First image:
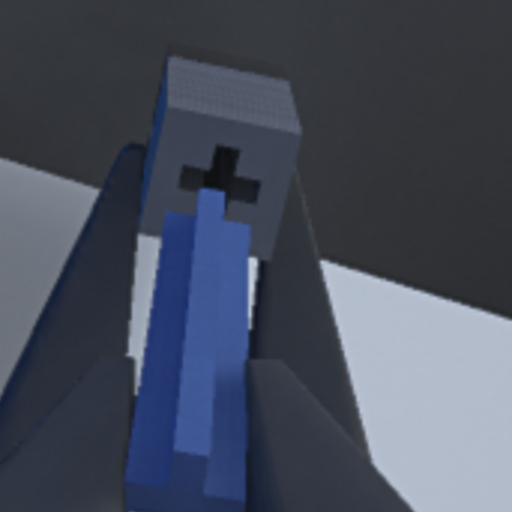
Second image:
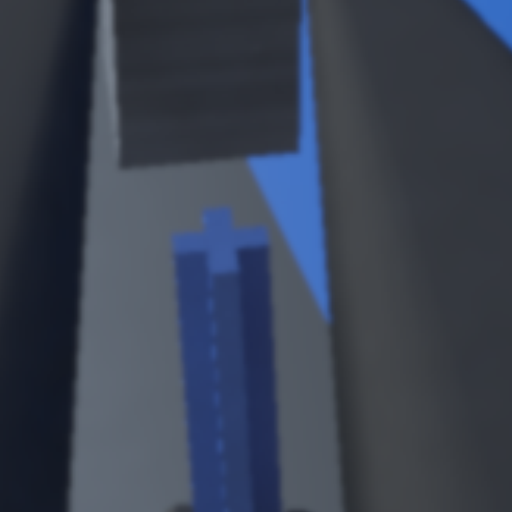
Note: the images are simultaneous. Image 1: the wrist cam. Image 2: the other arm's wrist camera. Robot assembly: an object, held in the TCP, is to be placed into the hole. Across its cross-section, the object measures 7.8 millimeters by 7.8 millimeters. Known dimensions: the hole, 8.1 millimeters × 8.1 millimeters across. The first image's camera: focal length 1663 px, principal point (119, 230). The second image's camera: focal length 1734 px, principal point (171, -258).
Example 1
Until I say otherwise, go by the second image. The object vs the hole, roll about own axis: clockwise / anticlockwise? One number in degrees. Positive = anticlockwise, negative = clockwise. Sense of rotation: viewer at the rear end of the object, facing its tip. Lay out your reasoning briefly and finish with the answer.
Across its tip, its midline runs from (172, 243) to (267, 235)
Matched to the hole, that would run from (172, 245) to (267, 233)
So it's rolled about 3° anticlockwise
=> 3
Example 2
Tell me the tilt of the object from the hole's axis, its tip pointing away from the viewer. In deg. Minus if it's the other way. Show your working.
Tip at (220, 239)
20 mm back along its center line: (231, 424)
If it were straight, that would be at (222, 416)
The difference has a component of 8.0 px toward the viewer
At about 9.27 px/mm, that's 8.0 / 9.27 = 0.9 mm
Its rear end leans asin(0.9 / 20) = 3° that way, so its tip points away from the viewer
=> 3
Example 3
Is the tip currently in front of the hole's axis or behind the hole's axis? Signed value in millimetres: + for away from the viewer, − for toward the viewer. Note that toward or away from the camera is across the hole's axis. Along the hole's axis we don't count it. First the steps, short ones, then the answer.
The second image: tip at (220, 239), hole at (198, 103)
The first image: tip at (205, 229), hole at (219, 184)
Let g be the gap along the axis, d the offset away from the second image's camera, and s the offset to the right in the second image
s ≈ 1.5 mm
In the second image it looks 10.8 mm out along the axis: 0.78 g - 0.62 d = 10.8
In the first image it looks 4.0 mm out along the axis: 0.29 g - 0.94 d - 0.17 s = 4.0
Solving: g = 13.6 mm, d = -0.3 mm
=> -0.3
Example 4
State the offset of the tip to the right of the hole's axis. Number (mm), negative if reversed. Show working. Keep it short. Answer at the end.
Tip at (220, 239), hole at (198, 103)
Gap along the axis ≈ 13.6 mm
Pushed straight in, it lands at (218, 106)
Its miss has a component of 19.7 px to the right
Scale that way ≈ 12.78 px/mm
Offset = 19.7 / 12.78 = 1.5 mm
=> 1.5
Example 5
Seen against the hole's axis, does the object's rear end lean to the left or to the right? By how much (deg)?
2° right
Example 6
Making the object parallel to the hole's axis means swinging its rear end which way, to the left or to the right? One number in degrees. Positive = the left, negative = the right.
2
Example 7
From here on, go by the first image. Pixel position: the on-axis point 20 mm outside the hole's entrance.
(224, 250)
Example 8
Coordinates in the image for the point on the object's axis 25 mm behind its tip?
(195, 342)
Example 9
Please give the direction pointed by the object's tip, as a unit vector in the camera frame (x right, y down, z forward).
[0.08, -0.35, 0.93]
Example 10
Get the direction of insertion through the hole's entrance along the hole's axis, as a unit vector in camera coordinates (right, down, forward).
[0.04, -0.32, 0.95]
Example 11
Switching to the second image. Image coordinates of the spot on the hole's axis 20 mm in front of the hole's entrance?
(202, 296)
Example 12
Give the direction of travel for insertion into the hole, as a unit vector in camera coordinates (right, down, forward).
[-0.02, -0.89, -0.45]
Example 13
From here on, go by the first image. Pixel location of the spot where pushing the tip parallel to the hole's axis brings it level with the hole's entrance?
(203, 186)
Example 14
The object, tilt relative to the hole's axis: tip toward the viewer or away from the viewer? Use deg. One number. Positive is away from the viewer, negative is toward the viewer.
-2
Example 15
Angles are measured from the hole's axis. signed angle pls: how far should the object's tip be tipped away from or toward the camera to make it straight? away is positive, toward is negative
+2°
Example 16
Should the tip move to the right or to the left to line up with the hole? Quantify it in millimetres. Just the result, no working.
1.6 mm right
